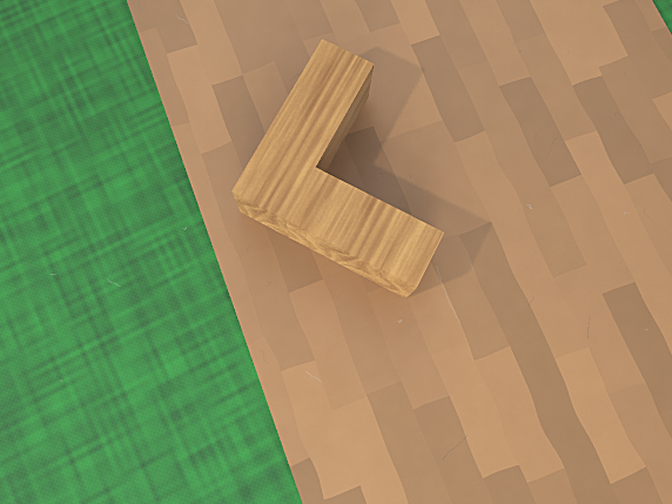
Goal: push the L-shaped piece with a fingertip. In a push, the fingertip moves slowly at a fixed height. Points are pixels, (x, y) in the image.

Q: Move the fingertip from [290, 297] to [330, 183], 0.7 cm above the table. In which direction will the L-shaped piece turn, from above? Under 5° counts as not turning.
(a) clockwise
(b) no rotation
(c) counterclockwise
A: b
